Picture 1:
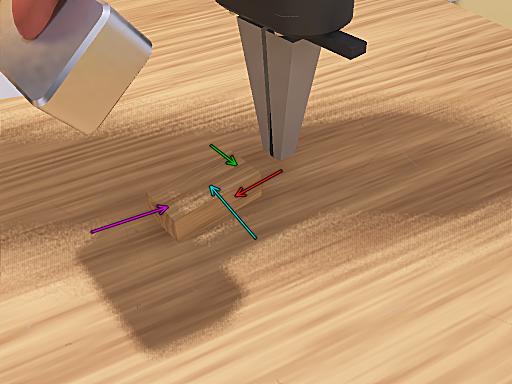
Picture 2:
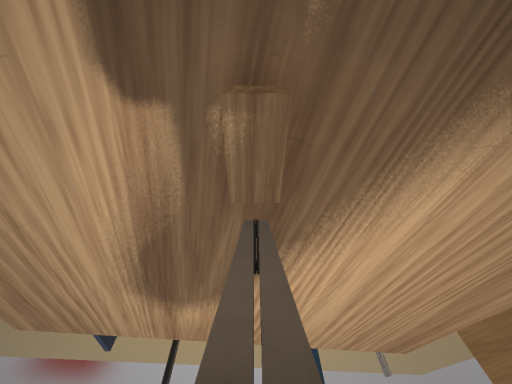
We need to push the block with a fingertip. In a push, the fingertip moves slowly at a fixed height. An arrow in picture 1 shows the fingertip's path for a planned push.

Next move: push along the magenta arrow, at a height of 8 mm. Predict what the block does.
It slides along with almost no turn.

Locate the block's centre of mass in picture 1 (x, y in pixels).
[205, 193]
